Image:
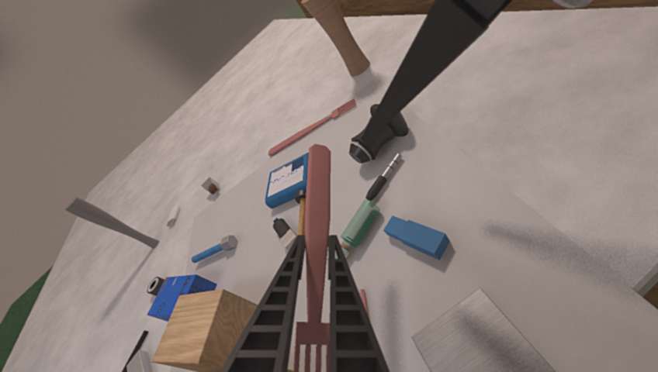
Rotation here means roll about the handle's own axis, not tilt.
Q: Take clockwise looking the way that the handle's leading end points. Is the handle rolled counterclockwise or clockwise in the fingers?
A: clockwise
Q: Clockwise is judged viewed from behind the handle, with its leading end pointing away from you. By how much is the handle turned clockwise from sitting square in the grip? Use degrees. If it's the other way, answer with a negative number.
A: 17
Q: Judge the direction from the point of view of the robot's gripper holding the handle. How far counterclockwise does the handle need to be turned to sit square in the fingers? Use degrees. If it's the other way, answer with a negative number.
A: 17
